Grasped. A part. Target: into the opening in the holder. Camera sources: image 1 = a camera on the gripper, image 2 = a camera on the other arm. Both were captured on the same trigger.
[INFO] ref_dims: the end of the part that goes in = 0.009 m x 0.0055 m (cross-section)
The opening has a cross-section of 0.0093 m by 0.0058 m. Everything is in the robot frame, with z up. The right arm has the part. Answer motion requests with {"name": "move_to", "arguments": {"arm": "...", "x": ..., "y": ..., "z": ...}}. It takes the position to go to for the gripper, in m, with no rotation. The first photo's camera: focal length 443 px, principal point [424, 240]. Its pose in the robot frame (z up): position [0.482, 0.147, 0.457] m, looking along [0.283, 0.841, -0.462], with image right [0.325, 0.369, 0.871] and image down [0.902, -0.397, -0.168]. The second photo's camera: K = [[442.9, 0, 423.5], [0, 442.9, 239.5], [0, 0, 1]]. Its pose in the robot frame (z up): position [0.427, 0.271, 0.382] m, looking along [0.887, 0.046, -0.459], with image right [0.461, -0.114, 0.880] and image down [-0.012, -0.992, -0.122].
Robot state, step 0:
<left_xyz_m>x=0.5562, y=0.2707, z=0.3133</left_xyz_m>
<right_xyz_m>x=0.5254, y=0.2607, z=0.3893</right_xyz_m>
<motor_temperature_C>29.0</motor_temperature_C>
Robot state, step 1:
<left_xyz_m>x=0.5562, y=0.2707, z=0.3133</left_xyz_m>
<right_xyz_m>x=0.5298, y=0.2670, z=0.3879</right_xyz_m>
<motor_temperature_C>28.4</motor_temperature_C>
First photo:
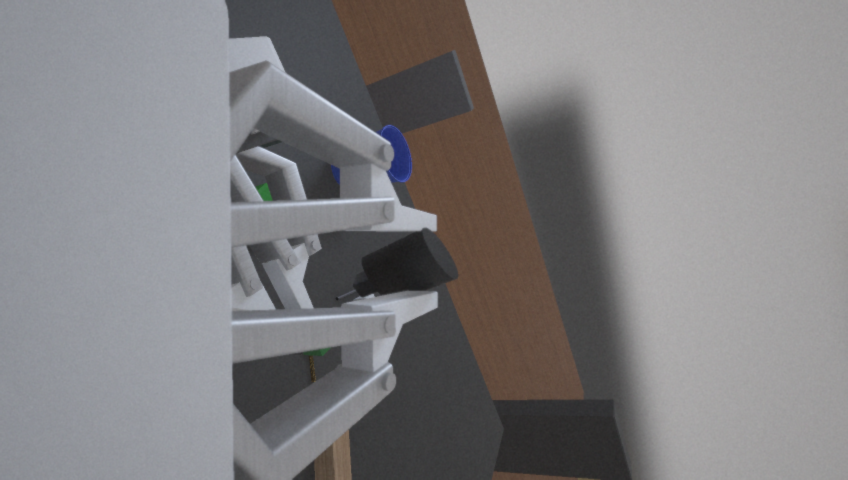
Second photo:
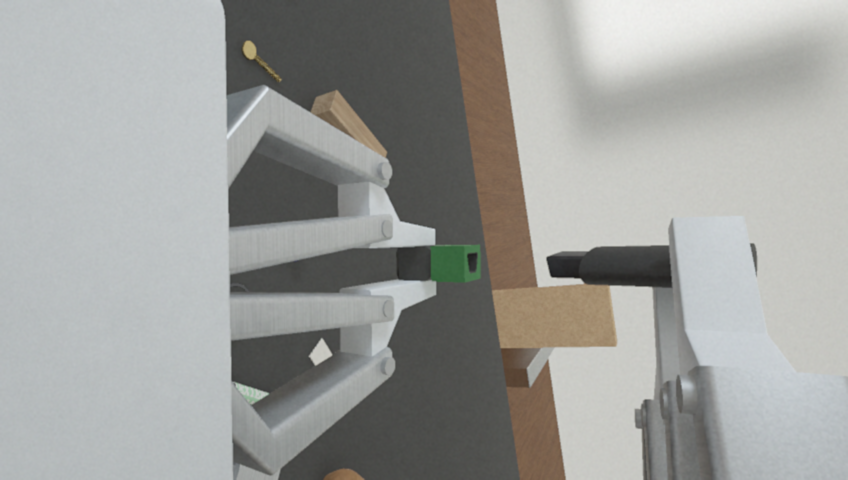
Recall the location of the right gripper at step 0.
x=0.5254, y=0.2607, z=0.3893

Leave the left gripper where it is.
{"name": "move_to", "arguments": {"arm": "left", "x": 0.5562, "y": 0.2707, "z": 0.3133}}

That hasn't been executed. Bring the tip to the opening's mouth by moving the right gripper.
{"name": "move_to", "arguments": {"arm": "right", "x": 0.5486, "y": 0.2692, "z": 0.3598}}
